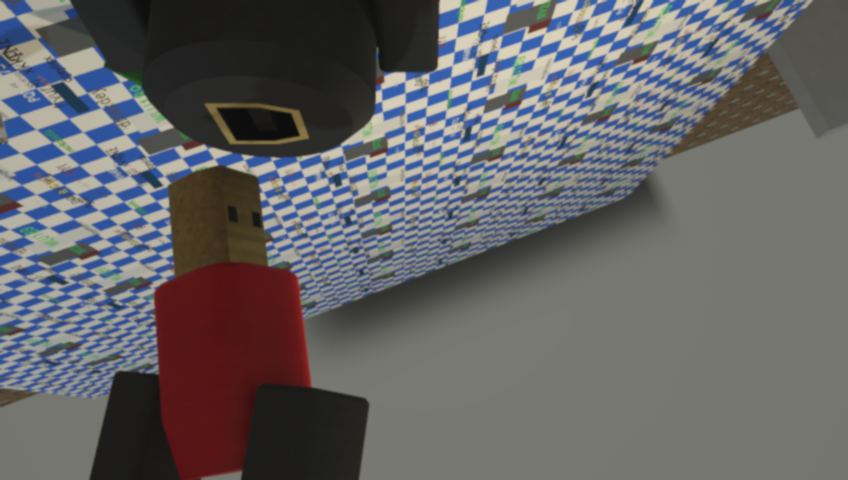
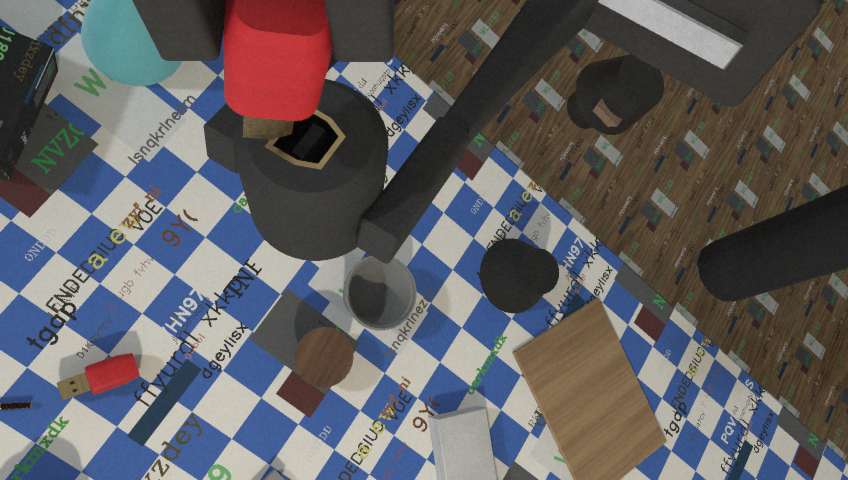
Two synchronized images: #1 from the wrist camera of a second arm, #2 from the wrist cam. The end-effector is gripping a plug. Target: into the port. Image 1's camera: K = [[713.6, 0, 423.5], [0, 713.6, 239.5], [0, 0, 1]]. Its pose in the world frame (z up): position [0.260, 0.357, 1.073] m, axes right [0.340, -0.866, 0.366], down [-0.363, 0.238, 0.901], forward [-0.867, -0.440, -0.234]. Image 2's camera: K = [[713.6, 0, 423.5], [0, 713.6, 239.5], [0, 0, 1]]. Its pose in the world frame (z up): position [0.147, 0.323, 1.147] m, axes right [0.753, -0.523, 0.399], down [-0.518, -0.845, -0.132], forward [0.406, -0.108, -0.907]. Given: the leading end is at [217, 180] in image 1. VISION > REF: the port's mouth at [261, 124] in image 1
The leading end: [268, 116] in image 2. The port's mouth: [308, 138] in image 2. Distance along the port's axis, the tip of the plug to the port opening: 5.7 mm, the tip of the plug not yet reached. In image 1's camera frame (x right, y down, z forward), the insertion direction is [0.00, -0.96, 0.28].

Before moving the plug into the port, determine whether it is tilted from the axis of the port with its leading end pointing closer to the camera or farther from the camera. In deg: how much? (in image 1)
Farther, 3 degrees
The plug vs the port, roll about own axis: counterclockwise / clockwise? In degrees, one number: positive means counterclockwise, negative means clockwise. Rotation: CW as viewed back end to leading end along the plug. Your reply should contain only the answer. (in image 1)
33
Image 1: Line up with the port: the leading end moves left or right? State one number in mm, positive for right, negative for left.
4
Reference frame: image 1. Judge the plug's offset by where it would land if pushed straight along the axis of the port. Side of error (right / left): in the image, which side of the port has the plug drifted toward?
Left
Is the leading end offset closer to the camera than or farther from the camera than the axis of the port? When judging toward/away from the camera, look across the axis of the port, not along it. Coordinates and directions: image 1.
Farther
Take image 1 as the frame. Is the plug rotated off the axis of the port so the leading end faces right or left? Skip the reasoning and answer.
Left
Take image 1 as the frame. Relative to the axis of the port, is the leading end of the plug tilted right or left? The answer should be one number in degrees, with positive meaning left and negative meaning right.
9
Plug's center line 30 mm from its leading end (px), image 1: [243, 448]
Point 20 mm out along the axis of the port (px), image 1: [249, 298]
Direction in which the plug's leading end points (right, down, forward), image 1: [-0.17, -0.94, 0.28]
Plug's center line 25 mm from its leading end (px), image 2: [279, 26]
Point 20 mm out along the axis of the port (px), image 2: [302, 65]
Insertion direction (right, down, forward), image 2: [-0.11, 0.36, 0.93]
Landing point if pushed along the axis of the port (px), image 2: [271, 134]
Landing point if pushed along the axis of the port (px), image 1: [221, 134]
